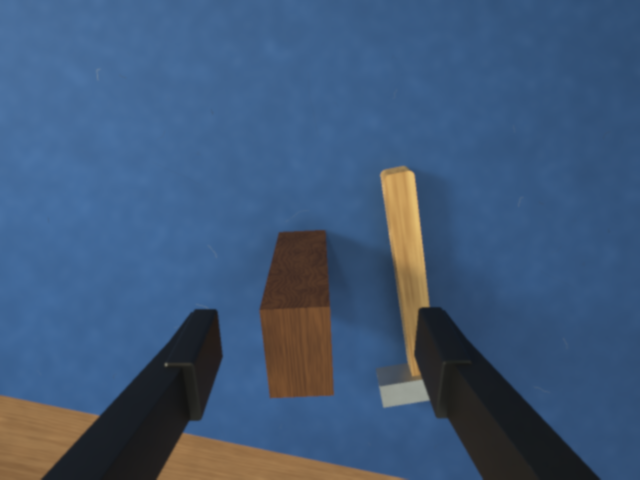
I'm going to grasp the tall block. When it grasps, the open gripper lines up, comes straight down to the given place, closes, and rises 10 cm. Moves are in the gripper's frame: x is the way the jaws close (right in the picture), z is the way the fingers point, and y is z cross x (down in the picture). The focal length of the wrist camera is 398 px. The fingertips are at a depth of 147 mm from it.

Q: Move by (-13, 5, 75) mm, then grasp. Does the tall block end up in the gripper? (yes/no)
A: no
